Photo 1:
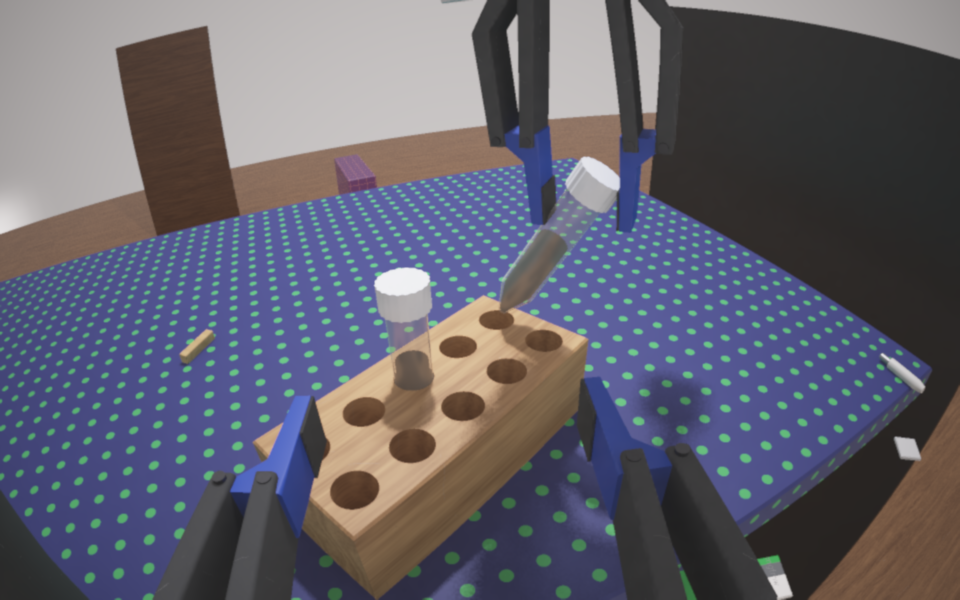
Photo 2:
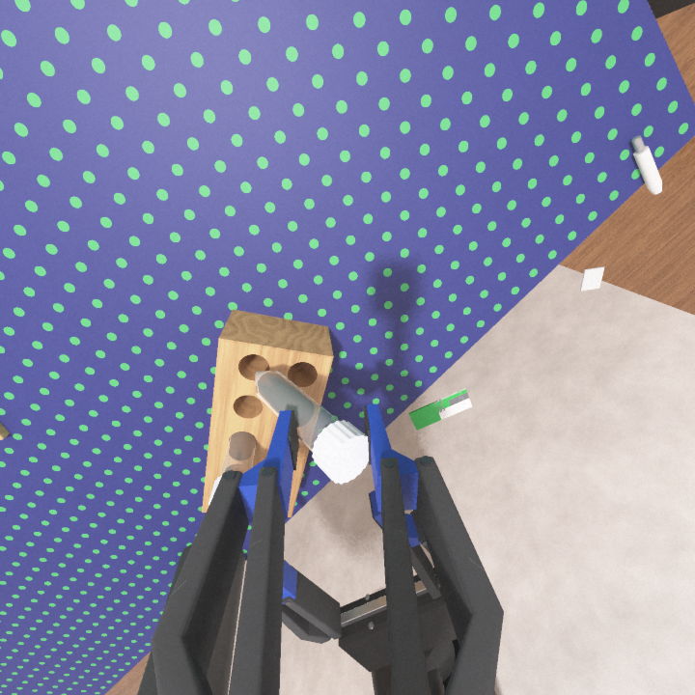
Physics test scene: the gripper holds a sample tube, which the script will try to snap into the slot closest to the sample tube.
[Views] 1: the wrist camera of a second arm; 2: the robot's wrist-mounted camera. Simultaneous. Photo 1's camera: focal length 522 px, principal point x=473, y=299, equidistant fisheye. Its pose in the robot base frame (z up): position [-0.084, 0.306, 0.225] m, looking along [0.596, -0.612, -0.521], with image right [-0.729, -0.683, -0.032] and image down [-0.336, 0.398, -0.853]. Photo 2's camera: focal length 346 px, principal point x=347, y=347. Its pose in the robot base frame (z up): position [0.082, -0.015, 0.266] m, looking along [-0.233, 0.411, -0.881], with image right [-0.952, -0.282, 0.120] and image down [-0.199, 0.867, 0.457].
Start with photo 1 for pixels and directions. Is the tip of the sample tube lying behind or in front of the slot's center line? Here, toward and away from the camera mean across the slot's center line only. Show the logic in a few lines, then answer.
Photo 1: tip at x=502, y=310, slot at x=496, y=319
Photo 2: tip at x=258, y=374, slot at x=254, y=367
Let g be the gap along the axis, d the offset away from photo 1's camera, and s the offset to the right in photo 1
s ≈ 3.3 mm
In photo 1 it looks 5.6 mm out along the axis: 0.83 g + 0.55 d = 5.6
In photo 2 it looks 3.8 mm out along the axis: 0.52 g - 0.63 d - 0.57 s = 3.8
Solving: g = 8.2 mm, d = -2.2 mm
=> in front
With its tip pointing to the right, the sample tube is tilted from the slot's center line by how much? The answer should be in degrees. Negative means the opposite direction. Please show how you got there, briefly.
Tip at x=502, y=310
50 mm back along its center line: x=547, y=249
If it were straight, that would be at x=501, y=230
The difference has a component of 45.4 px to the right
At about 1.9 px/mm, that's 45.4 / 1.9 = 23.9 mm
Its tail end leans asin(23.9 / 50) = 29° that way, so its tip points to the left
=> -29
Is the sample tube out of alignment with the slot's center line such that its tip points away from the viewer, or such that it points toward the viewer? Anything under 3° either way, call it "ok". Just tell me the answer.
away
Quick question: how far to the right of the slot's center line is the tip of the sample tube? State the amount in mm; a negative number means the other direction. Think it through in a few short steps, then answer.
Tip at x=502, y=310, slot at x=496, y=319
Gap along the axis ≈ 8.2 mm
Pushed straight in, it lands at x=502, y=321
Its miss has a component of 5.6 px to the right
Scale that way ≈ 1.7 px/mm
Offset = 5.6 / 1.7 = 3.3 mm
=> 3.3
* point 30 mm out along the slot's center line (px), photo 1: x=496, y=275
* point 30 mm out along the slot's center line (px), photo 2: x=248, y=392
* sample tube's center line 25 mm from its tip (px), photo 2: x=275, y=390
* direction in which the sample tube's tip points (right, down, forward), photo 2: [-0.61, -0.33, 0.72]
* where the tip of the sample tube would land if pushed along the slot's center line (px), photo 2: x=259, y=368
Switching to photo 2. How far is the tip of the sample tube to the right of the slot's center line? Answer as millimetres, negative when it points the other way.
4.0
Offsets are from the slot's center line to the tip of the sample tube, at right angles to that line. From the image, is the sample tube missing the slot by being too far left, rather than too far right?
No
